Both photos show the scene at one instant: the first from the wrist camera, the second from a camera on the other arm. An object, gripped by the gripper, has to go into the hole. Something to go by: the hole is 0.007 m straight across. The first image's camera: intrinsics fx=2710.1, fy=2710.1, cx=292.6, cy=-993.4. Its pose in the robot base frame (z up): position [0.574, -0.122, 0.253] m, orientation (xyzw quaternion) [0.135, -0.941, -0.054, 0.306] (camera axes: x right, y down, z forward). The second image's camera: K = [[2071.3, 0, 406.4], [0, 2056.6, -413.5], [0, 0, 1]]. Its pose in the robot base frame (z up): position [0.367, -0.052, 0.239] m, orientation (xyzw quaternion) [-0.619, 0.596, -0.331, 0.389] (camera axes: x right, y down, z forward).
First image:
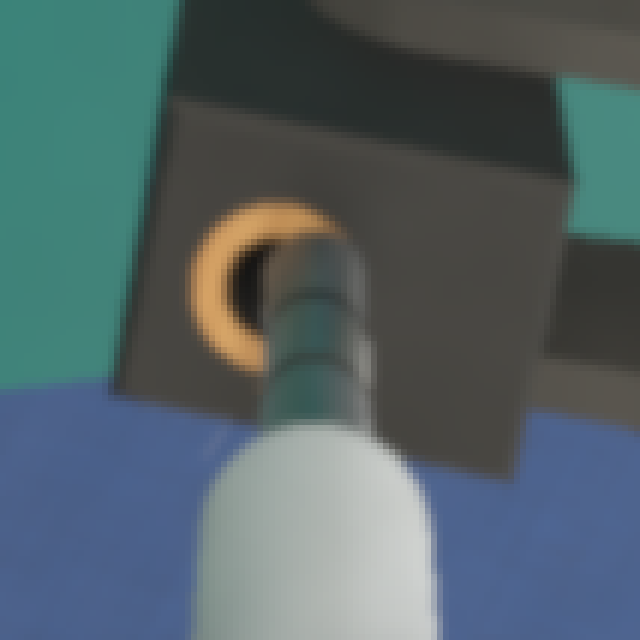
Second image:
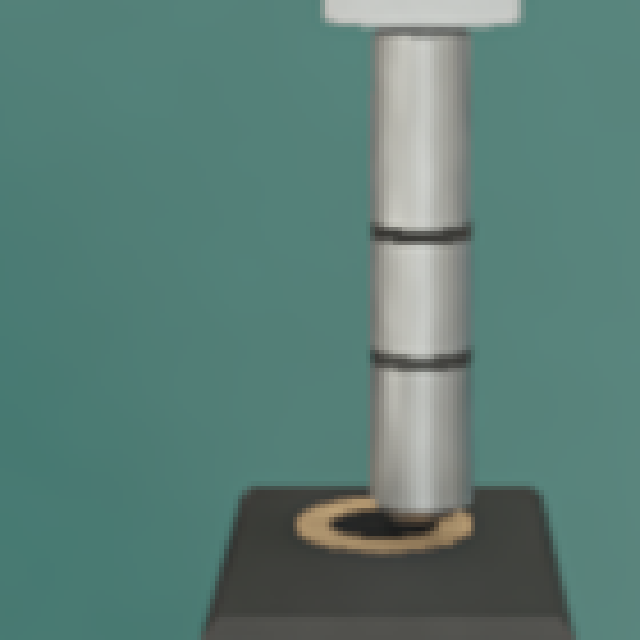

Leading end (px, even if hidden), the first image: (315, 271)
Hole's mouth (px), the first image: (276, 288)
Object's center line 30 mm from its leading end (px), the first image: (314, 538)
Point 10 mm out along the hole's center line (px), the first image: (272, 367)
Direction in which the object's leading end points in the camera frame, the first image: [0.01, -0.01, 1.00]
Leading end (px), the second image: (420, 511)
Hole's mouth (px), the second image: (383, 524)
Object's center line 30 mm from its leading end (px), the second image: (421, 18)
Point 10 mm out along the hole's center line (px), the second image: (384, 357)
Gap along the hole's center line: 1.3 mm
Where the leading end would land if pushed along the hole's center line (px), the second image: (420, 534)
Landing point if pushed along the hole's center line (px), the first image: (315, 261)
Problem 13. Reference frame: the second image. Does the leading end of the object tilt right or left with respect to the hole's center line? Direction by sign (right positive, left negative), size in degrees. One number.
0
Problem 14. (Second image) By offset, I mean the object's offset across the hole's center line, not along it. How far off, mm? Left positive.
-2.3 mm
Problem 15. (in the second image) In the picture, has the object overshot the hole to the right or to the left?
It has overshot to the right.
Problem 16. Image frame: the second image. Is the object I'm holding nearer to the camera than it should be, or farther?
It's nearer than it should be.
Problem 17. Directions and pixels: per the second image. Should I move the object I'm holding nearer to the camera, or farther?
I should move it farther.
